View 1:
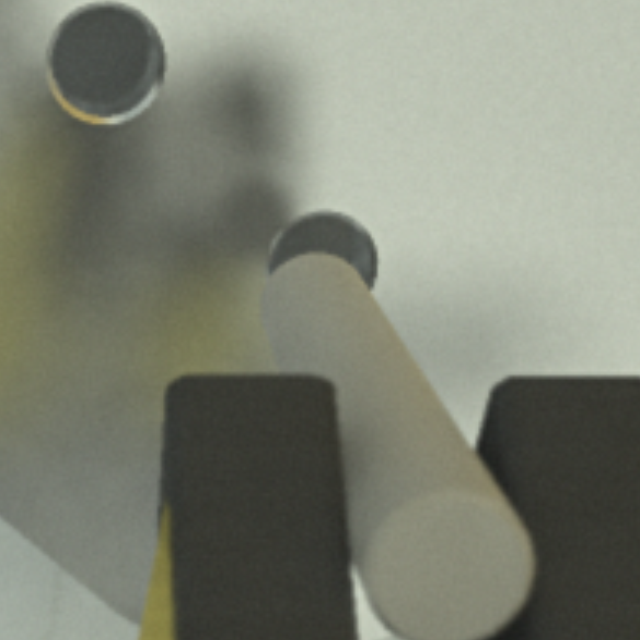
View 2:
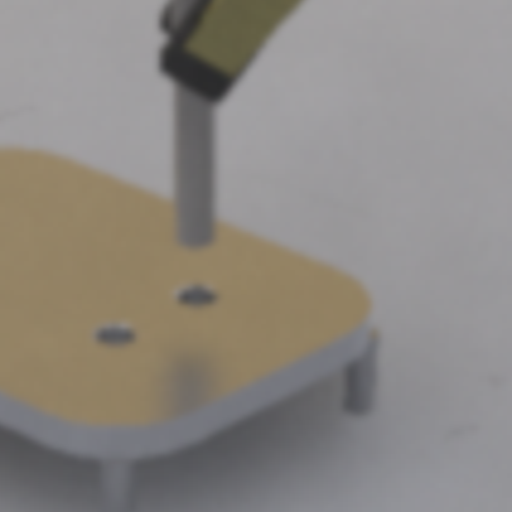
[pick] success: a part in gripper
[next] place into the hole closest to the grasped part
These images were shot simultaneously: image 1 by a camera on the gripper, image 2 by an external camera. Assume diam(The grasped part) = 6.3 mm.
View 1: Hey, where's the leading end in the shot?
(313, 305)

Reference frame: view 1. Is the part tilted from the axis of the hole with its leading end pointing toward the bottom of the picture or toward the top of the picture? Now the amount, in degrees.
Down, 2°

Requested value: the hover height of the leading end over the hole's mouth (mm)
11.0 mm

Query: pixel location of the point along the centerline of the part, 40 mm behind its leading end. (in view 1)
(428, 533)

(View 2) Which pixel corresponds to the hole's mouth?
(196, 295)

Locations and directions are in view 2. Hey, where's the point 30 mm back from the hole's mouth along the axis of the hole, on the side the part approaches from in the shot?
(202, 122)

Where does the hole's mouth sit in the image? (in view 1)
(321, 267)

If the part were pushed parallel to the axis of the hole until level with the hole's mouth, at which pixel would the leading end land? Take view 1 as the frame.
(282, 260)

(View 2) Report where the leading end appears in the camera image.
(195, 239)

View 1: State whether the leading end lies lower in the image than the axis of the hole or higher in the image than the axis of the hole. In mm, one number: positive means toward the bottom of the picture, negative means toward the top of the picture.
-0.5

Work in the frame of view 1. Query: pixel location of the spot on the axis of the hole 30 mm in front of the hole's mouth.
(432, 415)

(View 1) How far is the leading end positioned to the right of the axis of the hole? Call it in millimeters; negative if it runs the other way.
-2.5

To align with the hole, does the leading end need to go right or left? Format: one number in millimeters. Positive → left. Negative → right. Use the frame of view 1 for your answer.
-2.5

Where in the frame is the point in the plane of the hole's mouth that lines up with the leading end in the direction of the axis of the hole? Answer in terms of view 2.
(193, 302)

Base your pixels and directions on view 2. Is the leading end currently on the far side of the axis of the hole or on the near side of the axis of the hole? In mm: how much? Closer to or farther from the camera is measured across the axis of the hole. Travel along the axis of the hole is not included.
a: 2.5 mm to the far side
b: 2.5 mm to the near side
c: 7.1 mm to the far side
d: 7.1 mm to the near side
b

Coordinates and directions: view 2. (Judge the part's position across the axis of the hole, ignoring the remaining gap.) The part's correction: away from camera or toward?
Away from the camera.

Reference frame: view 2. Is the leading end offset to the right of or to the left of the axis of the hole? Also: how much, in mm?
Left, 0.5 mm

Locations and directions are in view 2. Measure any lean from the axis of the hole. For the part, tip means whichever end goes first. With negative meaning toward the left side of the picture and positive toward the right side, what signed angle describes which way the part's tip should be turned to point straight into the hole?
-2°

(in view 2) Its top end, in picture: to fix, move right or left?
right
